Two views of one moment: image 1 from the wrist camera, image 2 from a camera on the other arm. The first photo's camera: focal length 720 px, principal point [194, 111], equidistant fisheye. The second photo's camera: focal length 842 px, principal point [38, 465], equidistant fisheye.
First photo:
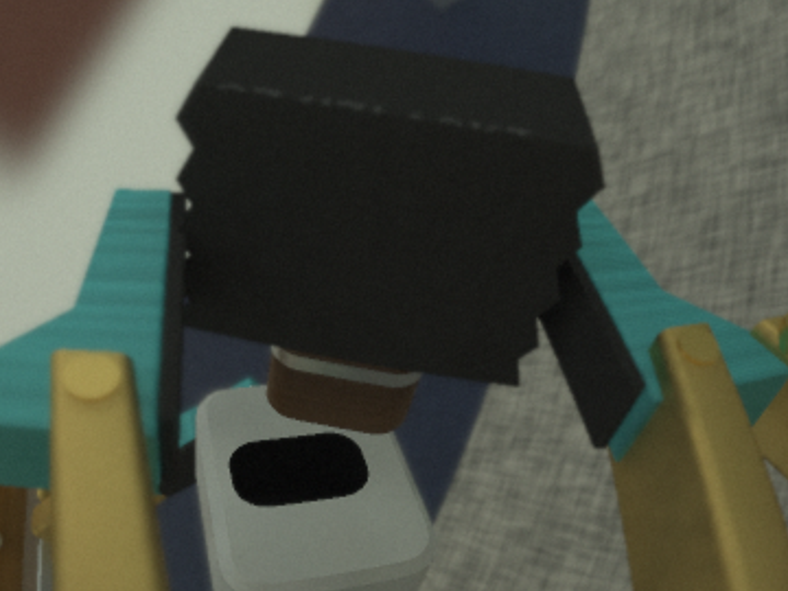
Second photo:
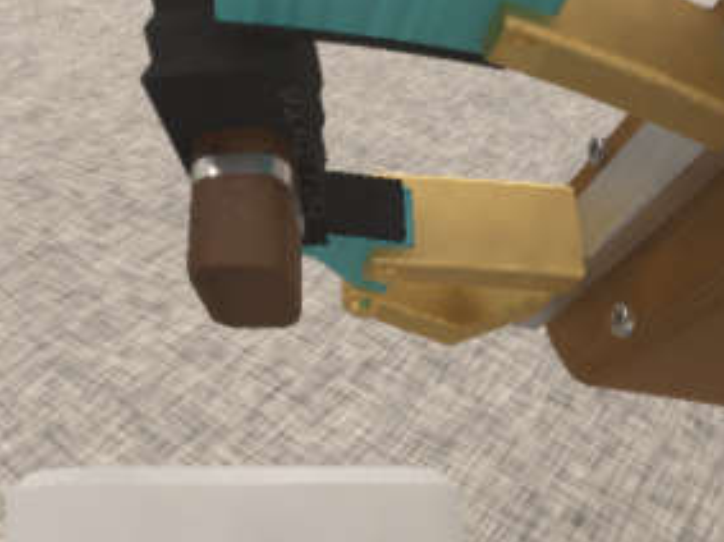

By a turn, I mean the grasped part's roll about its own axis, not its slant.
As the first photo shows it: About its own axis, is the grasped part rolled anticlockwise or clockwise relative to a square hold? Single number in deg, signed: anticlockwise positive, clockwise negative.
-16

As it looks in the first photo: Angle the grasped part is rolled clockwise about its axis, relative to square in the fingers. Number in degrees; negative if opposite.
16

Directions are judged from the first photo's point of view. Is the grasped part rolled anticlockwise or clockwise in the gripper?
clockwise

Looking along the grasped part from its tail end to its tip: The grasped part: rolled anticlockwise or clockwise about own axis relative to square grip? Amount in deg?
16 deg clockwise
